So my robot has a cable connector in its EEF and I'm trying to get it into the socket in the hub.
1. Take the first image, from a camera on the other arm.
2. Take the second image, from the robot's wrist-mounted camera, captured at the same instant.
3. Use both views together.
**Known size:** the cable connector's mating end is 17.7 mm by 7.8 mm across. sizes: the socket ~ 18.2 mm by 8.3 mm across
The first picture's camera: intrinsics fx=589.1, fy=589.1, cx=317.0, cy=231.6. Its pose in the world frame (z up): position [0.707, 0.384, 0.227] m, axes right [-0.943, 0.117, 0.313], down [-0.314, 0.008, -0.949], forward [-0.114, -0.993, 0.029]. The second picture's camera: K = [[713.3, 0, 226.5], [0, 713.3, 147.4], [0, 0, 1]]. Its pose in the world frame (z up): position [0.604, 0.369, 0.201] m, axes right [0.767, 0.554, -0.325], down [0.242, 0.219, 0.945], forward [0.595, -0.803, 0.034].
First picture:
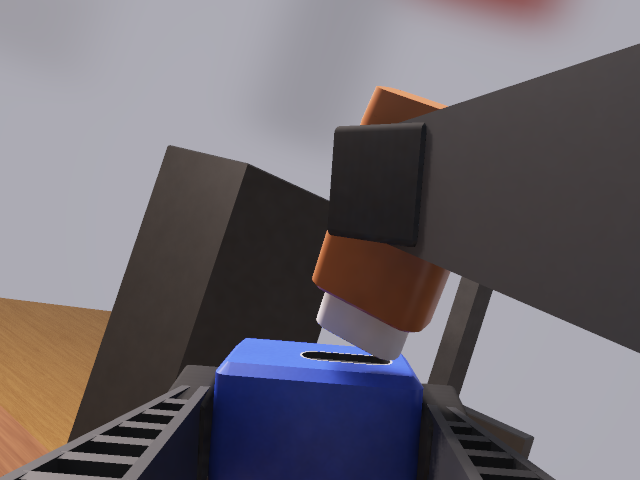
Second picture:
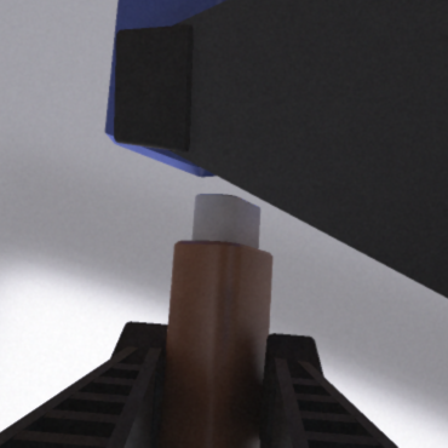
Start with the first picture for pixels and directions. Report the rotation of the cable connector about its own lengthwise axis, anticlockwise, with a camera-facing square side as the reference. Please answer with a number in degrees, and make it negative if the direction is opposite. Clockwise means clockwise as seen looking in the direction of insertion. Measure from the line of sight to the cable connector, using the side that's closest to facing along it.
-17

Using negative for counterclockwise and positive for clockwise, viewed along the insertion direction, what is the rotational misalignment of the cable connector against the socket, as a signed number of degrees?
+25°

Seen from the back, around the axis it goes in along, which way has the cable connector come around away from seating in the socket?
Clockwise

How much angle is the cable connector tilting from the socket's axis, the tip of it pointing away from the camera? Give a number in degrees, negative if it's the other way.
19

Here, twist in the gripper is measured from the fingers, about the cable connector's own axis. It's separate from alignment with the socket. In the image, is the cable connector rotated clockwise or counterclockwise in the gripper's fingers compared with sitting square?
counterclockwise

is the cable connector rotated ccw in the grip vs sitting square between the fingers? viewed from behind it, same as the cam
yes

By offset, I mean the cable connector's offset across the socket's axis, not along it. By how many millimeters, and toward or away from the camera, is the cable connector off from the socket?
7.7 mm toward the camera.

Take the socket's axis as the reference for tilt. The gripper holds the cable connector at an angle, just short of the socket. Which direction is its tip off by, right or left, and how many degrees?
Left, 13 degrees
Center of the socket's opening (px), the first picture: [346, 358]
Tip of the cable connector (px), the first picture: [357, 336]
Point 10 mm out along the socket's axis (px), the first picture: [349, 309]
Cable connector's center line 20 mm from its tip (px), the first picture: [390, 243]
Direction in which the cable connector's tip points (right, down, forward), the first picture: [-0.28, 0.90, 0.33]
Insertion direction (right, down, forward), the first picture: [-0.07, 1.00, 0.00]
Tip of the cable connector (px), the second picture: [229, 201]
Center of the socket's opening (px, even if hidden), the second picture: [211, 157]
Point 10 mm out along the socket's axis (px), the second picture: [204, 210]
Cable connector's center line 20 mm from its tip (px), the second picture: [221, 320]
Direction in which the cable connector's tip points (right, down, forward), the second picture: [0.06, -0.97, 0.22]
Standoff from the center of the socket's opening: 5.9 mm
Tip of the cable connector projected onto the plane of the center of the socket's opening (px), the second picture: [233, 168]
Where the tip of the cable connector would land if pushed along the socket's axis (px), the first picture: [355, 367]

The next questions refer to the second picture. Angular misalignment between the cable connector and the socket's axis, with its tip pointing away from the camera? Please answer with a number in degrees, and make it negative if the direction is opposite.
23

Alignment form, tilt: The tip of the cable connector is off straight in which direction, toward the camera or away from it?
The tip is off straight by 23° away from the camera.
